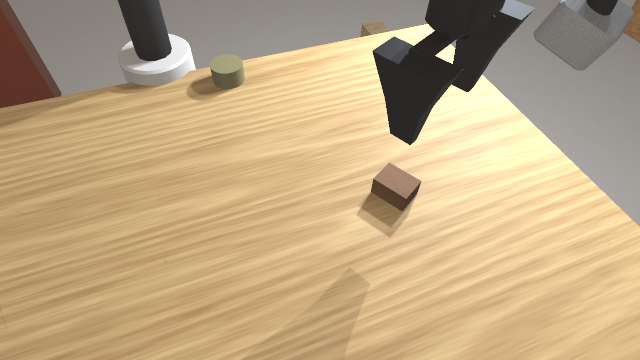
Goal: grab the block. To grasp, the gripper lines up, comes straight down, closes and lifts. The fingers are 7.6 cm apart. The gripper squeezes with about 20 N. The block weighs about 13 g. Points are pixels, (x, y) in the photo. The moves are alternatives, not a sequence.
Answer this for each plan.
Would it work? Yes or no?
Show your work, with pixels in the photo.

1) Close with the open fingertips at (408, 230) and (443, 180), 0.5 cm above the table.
Way in: clear.
Between the pads: nothing. They close 0.5 cm to the side of it.
Answer: No

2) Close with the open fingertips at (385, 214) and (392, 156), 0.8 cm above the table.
Way in: clear.
The fingers overlap it by 1.3 cm from their tips.
Width at the pads: 3.7 cm
Once gripped, the pads press on it head-on.
Weight: about 13 g
Center of mass: (395, 186), 0.7 cm horizontally from the middle of where it's gripped
The pads can hold that.
Answer: Yes

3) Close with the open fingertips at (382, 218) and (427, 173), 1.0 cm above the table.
Way in: clear.
The fingers overlap it by 1.1 cm from their tips.
Width at the pads: 2.8 cm
Once gripped, the pads press on it head-on.
Weight: about 13 g
Center of mass: (395, 186), 1.4 cm horizontally from the middle of where it's gripped
The pads can hold that.
Answer: Yes

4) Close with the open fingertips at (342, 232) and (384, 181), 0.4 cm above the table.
Way in: a finger hits the block at (385, 166).
Answer: No

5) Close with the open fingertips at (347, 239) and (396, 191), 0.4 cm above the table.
Way in: a finger hits the block at (393, 176).
Answer: No

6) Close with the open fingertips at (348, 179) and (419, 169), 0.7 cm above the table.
Way in: clear.
The fingers overlap it by 1.4 cm from their tips.
They meet a corner or a slope.
That's too steep for friction to hold.
Answer: No
